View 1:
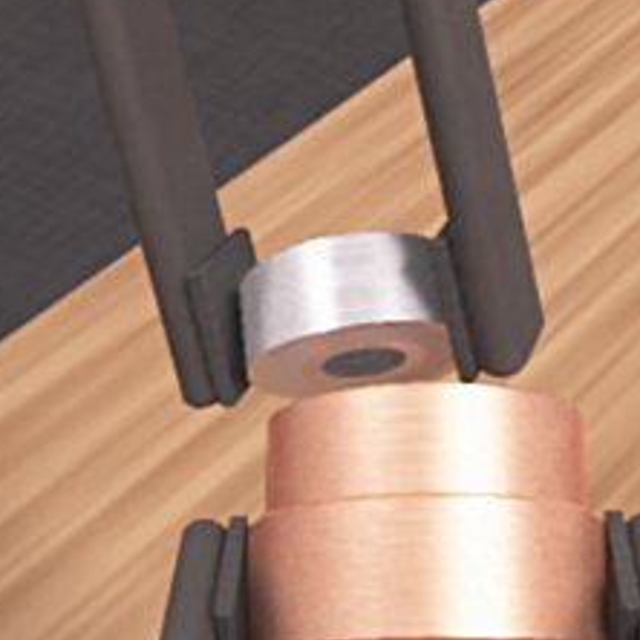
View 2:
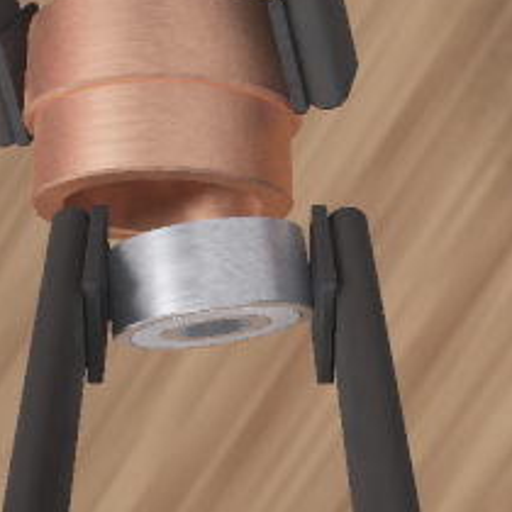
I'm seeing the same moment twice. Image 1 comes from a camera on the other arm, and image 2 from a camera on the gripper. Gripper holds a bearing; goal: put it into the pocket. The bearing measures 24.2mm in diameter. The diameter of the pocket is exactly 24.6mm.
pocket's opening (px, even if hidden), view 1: (425, 421)
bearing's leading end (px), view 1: (363, 362)
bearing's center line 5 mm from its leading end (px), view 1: (357, 318)
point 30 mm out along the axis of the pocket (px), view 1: (421, 156)
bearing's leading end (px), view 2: (203, 246)
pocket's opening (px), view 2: (161, 209)
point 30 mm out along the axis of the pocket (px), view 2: (158, 466)
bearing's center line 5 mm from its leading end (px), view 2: (209, 288)
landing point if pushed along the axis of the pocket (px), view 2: (203, 199)
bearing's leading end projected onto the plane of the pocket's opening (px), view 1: (363, 417)

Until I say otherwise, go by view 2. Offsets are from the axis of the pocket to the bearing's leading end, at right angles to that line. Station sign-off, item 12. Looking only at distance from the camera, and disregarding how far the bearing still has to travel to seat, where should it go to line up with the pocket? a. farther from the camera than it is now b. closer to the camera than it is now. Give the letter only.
a

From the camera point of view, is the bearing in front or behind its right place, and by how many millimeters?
In front, 4 mm

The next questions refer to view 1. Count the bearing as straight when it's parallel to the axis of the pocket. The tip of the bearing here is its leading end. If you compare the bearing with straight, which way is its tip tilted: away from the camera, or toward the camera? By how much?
Toward the camera, 3 degrees

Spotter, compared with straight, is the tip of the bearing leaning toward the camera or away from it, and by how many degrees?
Toward the camera, 3°
